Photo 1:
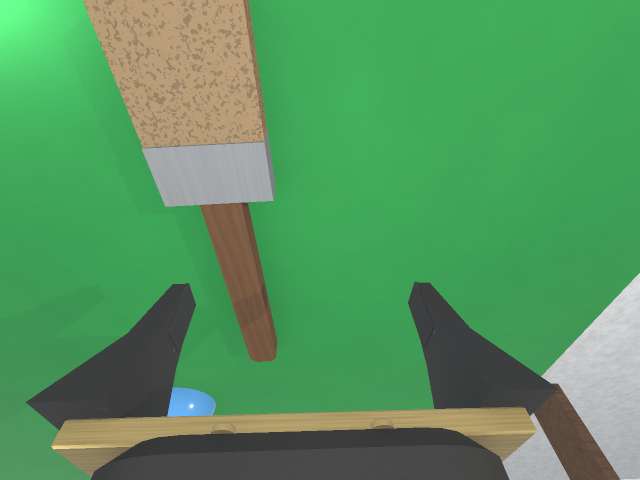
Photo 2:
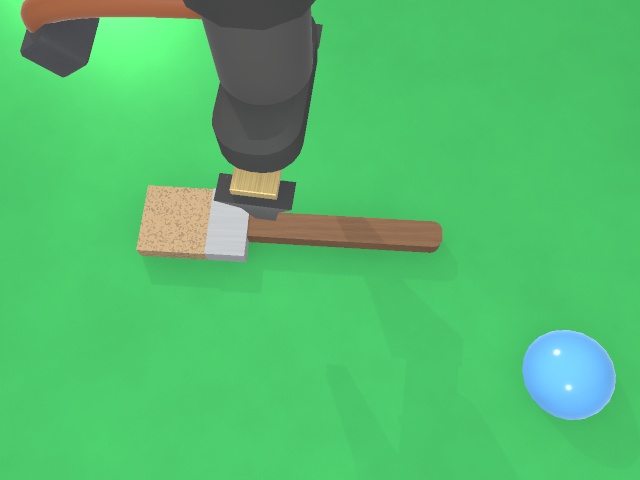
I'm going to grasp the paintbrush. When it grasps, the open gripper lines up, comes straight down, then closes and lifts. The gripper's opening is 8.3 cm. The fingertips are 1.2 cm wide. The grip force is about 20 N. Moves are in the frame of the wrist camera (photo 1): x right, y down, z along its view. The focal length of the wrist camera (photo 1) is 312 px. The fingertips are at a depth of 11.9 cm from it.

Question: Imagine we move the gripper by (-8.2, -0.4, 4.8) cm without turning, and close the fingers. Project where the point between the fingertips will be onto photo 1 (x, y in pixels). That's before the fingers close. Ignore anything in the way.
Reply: (156, 269)

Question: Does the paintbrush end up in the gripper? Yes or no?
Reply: No
